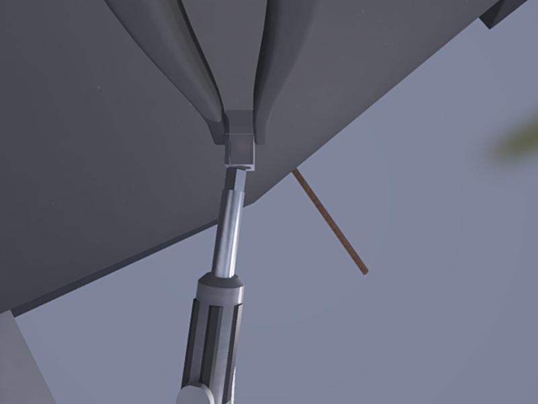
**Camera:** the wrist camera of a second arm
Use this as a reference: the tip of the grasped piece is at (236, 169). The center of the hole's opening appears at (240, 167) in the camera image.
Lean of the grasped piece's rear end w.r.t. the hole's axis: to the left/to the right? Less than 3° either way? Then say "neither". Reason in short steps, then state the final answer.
Tip at (236, 169)
50 mm back along its center line: (221, 283)
If it were straight, that would be at (235, 284)
The difference has a component of 14.1 px to the left
At about 2.34 px/mm, that's 14.1 / 2.34 = 6.0 mm
Its rear end leans asin(6.0 / 50) = 7° that way, so its tip points to the right
=> Left
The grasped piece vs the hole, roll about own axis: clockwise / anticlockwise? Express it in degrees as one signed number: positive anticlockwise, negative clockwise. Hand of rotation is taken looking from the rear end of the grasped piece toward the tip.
-10
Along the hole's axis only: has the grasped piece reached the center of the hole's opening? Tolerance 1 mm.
Yes
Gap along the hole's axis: 0.6 mm
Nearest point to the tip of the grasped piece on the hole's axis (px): (240, 169)
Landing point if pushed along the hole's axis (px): (236, 167)
